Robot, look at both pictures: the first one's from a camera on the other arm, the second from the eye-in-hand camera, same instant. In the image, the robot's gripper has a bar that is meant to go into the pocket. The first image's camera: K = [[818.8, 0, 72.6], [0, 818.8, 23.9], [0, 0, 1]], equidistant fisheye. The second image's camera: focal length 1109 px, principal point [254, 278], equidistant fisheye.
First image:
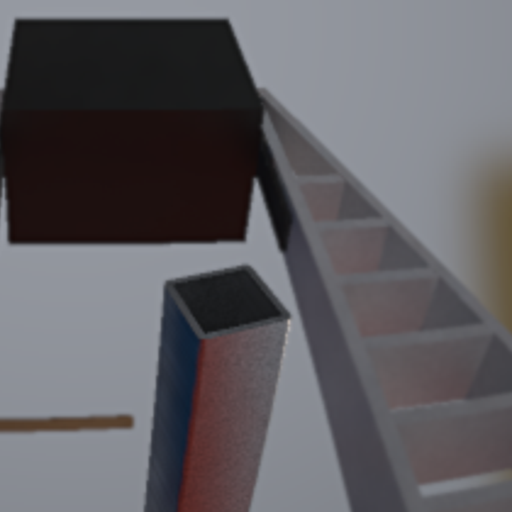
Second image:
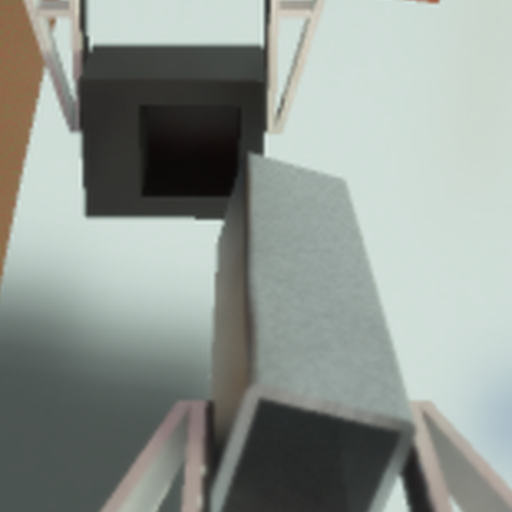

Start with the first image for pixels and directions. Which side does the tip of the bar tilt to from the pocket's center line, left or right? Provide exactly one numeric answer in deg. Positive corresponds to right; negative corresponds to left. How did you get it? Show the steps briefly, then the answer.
Tip at [226, 299]
50 mm back along its center line: [203, 463]
If it were straight, that would be at [201, 445]
The difference has a component of 3.3 px right
At about 4.22 px/mm, that's 3.3 / 4.22 = 0.8 mm
Its back end leans asin(0.8 / 50) = 1° that way, so its tip points left
Final answer: -1
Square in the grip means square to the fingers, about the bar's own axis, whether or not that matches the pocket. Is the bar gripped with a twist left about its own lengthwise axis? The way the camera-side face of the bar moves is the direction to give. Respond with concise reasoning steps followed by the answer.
Across its tip, its midline runs from [180, 309] to [270, 289]
Square in the fingers, that would run from [176, 301] to [275, 297]
So it's rolled about 16° right
Final answer: no
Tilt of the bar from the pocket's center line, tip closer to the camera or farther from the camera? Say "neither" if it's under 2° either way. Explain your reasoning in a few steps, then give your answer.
Tip at [226, 299]
50 mm back along its center line: [203, 463]
If it were straight, that would be at [201, 445]
The difference has a component of 18.2 px closer to the camera
At about 3.32 px/mm, that's 18.2 / 3.32 = 5.5 mm
Its back end leans asin(5.5 / 50) = 6° that way, so its tip points farther from the camera
Final answer: farther
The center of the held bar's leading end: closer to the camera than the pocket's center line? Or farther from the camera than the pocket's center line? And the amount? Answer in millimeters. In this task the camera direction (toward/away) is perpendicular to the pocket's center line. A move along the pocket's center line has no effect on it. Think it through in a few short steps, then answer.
The first image: tip at [226, 299], pocket at [143, 187]
The second image: tip at [281, 215], pocket at [189, 152]
Let g be the gap along the axis, d the offset away from the first image's camera, and s the offset to the right in the first image
s ≈ 17.7 mm
In the first image it looks 21.8 mm out along the axis: 0.81 g - 0.59 d + 0.04 s = 21.8
In the second image it looks 10.0 mm out along the axis: 0.39 g + 0.88 d - 0.25 s = 10.0
Solving: g = 28.7 mm, d = 3.7 mm
Final answer: 3.7 mm farther
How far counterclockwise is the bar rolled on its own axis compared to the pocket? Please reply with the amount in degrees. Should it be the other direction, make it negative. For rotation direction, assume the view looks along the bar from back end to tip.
-16
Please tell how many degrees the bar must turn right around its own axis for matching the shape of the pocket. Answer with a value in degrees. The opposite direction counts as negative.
-16
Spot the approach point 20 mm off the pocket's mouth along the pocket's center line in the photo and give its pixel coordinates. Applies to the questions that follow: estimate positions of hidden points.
[138, 271]
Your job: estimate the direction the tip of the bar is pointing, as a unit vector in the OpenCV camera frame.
[0.00, -0.95, -0.32]
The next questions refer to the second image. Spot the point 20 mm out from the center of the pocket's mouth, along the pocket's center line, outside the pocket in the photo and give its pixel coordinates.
[186, 192]
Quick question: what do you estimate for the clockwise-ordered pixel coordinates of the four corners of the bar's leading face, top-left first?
[245, 151], [349, 180], [316, 276], [215, 249]
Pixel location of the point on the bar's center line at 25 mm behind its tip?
[287, 266]
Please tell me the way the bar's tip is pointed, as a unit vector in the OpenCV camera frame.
[-0.01, -0.39, 0.92]
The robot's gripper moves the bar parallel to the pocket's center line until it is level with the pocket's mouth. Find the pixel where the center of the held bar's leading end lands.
[276, 154]
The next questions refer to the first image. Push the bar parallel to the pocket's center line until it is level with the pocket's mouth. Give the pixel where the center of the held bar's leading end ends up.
[243, 184]
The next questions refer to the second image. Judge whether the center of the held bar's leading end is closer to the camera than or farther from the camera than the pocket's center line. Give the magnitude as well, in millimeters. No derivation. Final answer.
0.4 mm farther
